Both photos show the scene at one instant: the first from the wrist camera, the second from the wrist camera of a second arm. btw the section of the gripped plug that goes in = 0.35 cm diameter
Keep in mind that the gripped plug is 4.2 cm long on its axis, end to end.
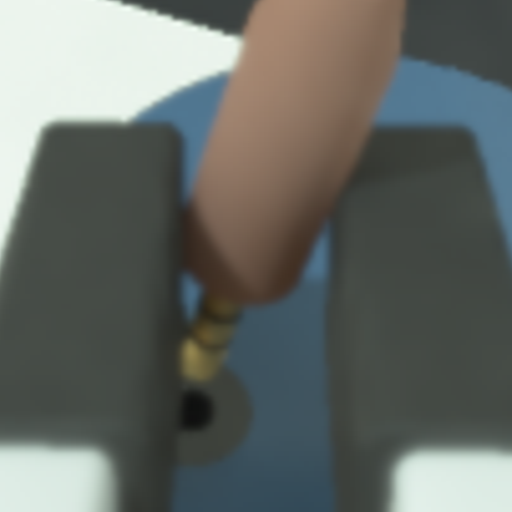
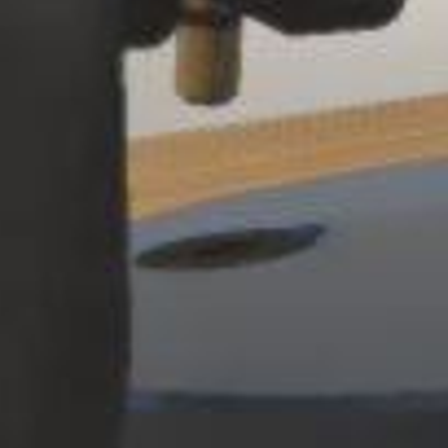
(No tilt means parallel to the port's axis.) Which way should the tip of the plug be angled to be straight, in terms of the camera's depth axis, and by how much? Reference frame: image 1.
Away from the camera, 7°
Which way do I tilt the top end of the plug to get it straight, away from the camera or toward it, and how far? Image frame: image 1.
Toward the camera, 7 degrees
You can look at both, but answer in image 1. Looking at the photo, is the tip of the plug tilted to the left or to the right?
To the left.
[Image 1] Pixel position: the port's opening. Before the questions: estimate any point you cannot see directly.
(191,410)
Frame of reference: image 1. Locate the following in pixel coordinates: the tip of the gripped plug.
(197,363)
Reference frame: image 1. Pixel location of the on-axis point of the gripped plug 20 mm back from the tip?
(262,197)
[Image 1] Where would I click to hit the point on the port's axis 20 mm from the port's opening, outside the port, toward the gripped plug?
(207,280)
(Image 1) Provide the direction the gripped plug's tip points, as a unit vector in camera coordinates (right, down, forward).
[-0.24, 0.59, 0.77]
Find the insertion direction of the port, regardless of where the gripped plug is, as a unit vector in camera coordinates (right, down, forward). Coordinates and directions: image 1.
[-0.09, 0.52, 0.85]
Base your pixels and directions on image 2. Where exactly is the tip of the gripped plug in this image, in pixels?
(206,101)
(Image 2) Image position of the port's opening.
(225,249)
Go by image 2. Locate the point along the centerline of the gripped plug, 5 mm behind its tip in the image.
(210,7)
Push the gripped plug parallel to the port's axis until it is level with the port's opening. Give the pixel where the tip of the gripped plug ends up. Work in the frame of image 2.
(224,250)
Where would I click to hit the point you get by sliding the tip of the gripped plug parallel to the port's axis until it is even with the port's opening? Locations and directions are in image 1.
(191,411)
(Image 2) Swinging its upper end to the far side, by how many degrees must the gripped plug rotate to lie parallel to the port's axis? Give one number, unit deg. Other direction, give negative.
4
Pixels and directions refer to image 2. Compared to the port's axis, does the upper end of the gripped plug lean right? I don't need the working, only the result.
yes
